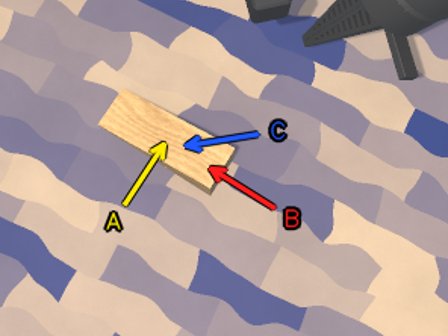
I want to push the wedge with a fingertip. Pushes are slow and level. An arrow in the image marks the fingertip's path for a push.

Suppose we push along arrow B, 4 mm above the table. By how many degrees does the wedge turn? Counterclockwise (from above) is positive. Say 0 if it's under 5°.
0
